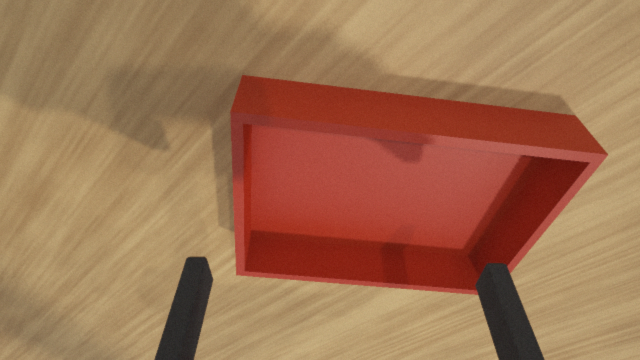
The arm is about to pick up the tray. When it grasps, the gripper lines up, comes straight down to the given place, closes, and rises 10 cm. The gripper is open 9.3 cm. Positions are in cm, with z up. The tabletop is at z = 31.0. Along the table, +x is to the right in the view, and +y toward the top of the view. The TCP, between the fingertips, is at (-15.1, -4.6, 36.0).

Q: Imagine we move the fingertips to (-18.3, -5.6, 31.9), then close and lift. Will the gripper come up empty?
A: No

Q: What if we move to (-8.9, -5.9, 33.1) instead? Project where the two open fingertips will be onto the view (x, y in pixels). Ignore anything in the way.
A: (378, 227) and (598, 232)

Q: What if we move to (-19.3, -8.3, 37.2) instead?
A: (115, 344) and (354, 349)

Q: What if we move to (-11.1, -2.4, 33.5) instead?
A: (329, 172) and (591, 177)

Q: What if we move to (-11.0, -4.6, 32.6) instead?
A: (329, 196) and (556, 201)

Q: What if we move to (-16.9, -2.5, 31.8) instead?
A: (179, 142) and (419, 148)

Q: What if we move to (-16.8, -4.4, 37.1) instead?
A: (152, 291) and (439, 297)

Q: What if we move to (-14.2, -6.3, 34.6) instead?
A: (251, 261) and (481, 266)
